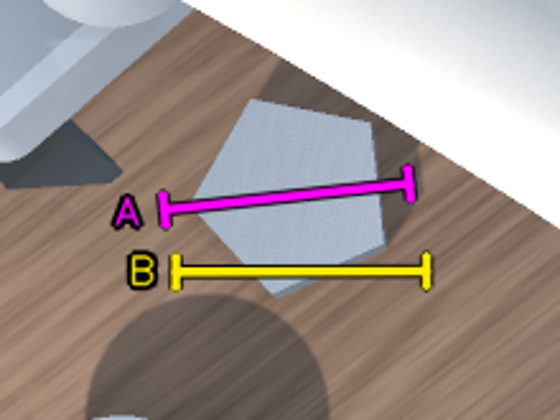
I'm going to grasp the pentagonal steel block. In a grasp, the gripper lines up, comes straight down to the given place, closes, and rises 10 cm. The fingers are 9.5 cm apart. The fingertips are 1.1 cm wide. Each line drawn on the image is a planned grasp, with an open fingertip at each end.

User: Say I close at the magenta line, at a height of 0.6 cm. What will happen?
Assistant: It's held firmly, and lifts cleanly.
